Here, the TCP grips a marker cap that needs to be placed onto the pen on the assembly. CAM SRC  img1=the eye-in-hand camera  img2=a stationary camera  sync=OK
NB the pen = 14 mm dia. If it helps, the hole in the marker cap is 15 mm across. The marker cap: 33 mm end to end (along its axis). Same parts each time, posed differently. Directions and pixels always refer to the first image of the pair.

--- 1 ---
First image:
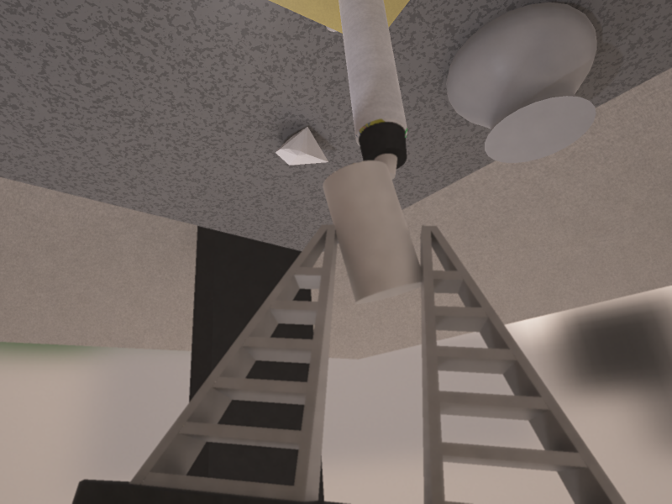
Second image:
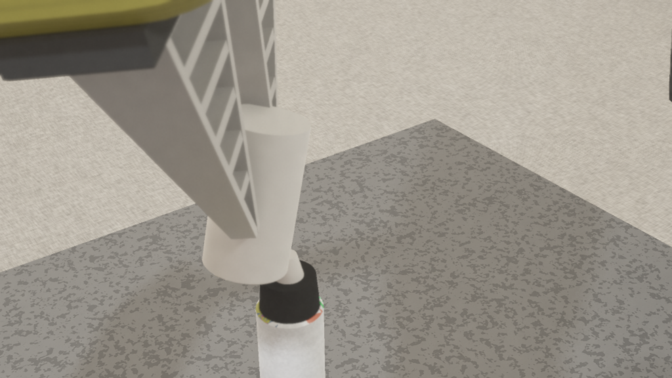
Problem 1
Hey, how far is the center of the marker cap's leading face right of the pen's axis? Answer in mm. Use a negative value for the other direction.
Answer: -9.1
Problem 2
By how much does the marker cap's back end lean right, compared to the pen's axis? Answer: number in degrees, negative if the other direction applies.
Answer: 9
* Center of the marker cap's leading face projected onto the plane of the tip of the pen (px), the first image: (353, 166)

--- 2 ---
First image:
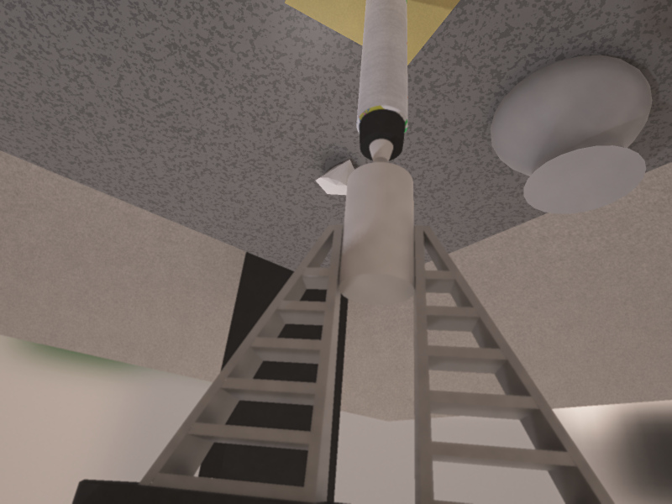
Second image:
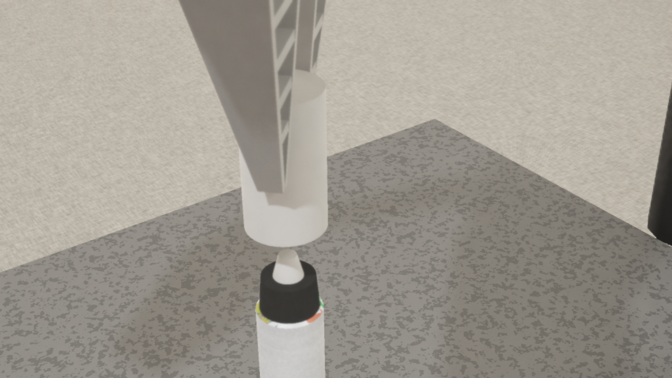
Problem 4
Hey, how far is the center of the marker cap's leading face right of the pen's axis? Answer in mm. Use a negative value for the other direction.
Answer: 0.0
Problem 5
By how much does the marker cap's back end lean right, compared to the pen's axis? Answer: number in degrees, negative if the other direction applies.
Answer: 0
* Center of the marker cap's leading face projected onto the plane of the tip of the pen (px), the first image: (380, 162)

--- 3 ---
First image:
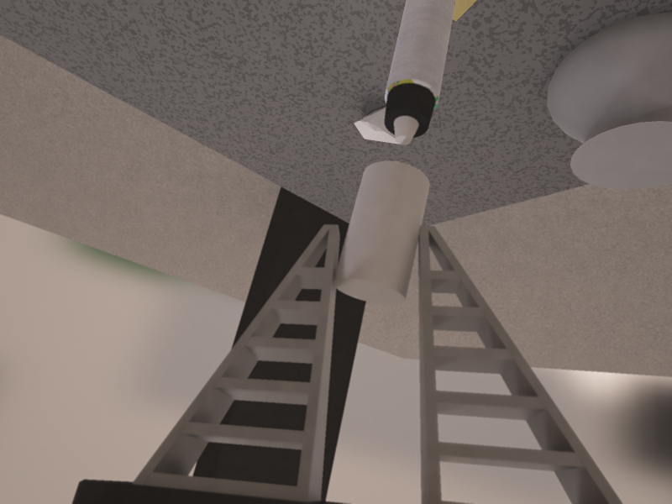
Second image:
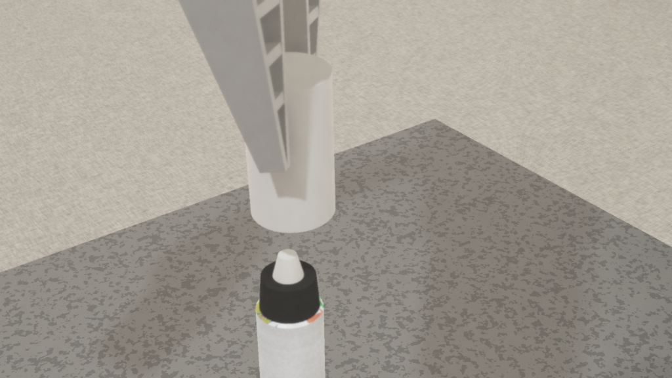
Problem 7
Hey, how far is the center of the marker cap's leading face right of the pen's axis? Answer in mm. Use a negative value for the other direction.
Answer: 0.3
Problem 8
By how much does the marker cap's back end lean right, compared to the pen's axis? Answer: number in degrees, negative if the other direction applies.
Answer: -2
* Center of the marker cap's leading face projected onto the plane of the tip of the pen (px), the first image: (403, 144)

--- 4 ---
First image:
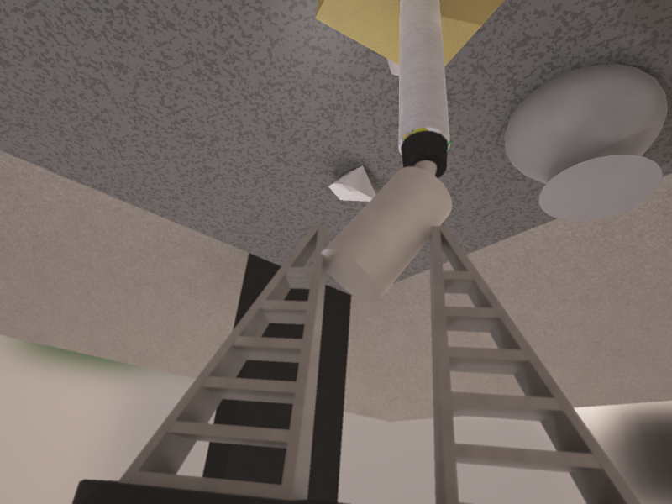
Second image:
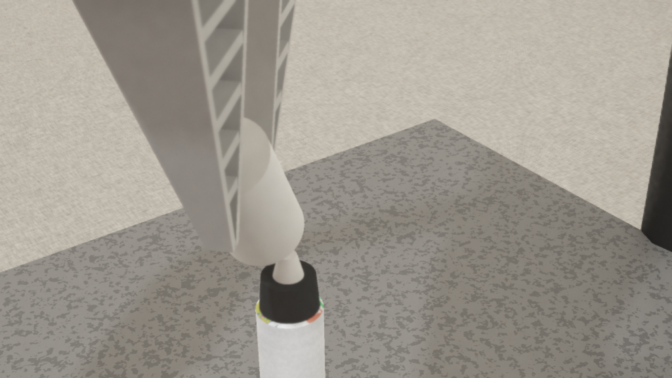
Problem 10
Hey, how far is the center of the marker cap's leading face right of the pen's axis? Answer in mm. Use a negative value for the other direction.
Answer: -0.8
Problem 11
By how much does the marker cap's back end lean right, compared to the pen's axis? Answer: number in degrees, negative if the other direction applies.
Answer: -33
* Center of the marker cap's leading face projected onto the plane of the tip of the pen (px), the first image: (422, 172)
